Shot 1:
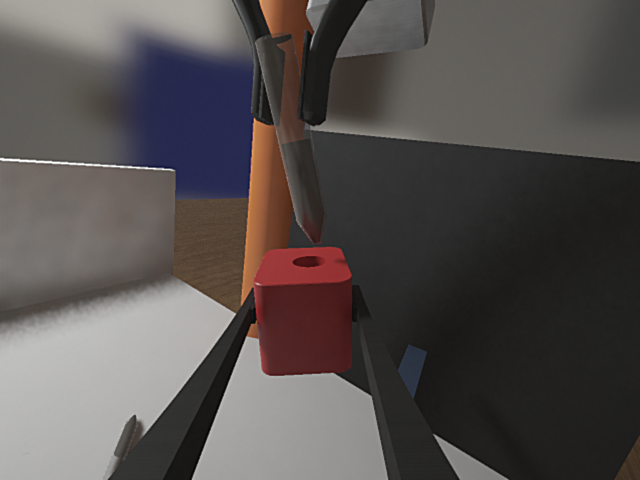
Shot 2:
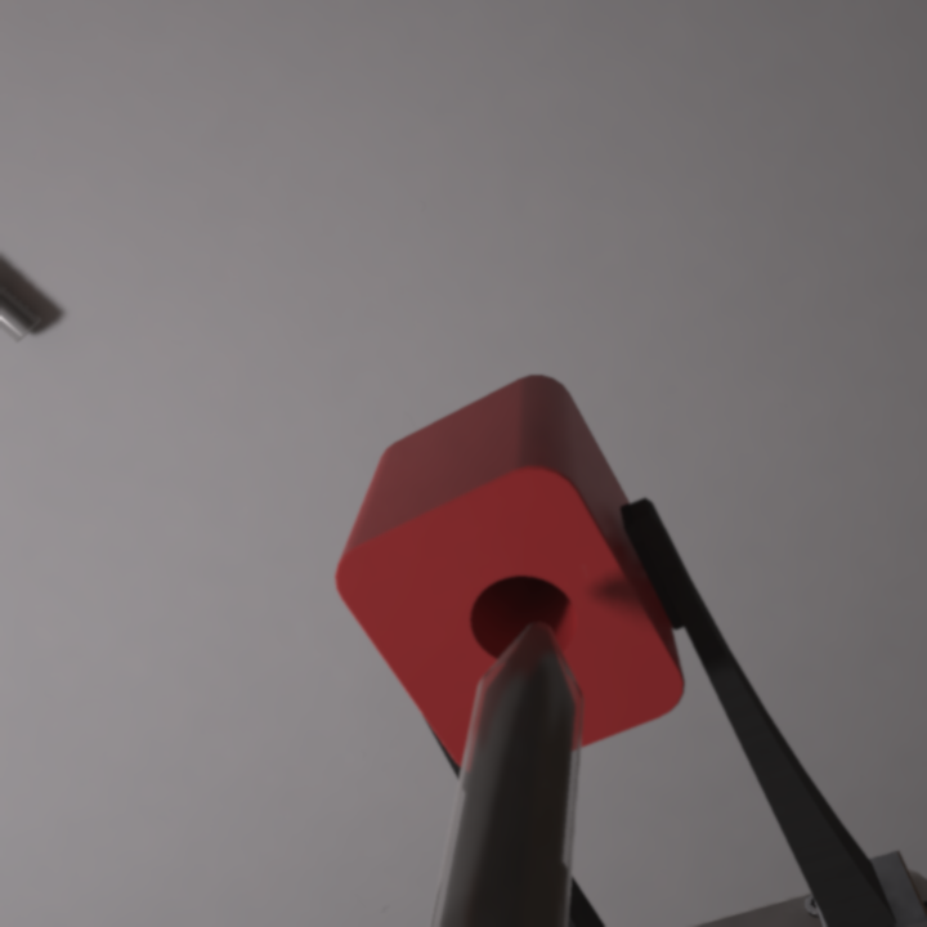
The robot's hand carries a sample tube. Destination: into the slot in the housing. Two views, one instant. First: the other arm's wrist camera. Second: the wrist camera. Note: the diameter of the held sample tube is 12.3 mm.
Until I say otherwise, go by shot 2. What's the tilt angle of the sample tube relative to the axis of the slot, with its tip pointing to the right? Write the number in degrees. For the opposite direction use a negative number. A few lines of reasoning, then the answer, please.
Tip at [539, 631]
30 mm back along its center line: [509, 846]
If it were straight, that would be at [539, 811]
The difference has a component of 29.4 px to the left
At about 10.41 px/mm, that's 29.4 / 10.41 = 2.8 mm
Its back end leans asin(2.8 / 30) = 5° that way, so its tip points to the right
Answer: 5
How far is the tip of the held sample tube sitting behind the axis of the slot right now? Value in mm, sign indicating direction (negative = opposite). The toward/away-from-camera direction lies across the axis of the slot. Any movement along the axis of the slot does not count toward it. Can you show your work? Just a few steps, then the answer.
Shot 2: tip at [539, 631], slot at [523, 621]
Shot 1: tip at [317, 243], slot at [309, 261]
Let g be the gap along the axis, d the offset away from shot 2's camera, and s the offset to the right in shot 2
s ≈ 2.1 mm
In shot 2 it looks 1.1 mm out along the axis: 0.55 g + 0.83 d - 0.01 s = 1.1
In shot 1 it looks 7.3 mm out along the axis: 0.94 g - 0.29 d - 0.16 s = 7.3
Solving: g = 7.1 mm, d = -3.3 mm
Answer: -3.3
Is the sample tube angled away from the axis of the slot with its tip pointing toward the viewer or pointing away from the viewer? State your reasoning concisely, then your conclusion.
Tip at [539, 631]
30 mm back along its center line: [509, 846]
If it were straight, that would be at [539, 811]
The difference has a component of 41.6 px away from the viewer
At about 7.84 px/mm, that's 41.6 / 7.84 = 5.3 mm
Its back end leans asin(5.3 / 30) = 10° that way, so its tip points toward the viewer
Answer: toward
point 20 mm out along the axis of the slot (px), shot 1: [307, 213]
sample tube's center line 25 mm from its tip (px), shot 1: [304, 184]
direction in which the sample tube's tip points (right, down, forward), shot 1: [0.19, 0.91, 0.36]
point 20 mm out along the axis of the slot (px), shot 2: [520, 720]
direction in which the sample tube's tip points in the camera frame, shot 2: [0.17, -0.55, 0.82]
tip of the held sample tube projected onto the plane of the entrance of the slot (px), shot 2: [539, 600]
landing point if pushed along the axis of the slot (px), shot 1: [317, 259]
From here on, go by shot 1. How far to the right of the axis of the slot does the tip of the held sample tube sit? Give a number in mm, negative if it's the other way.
3.4
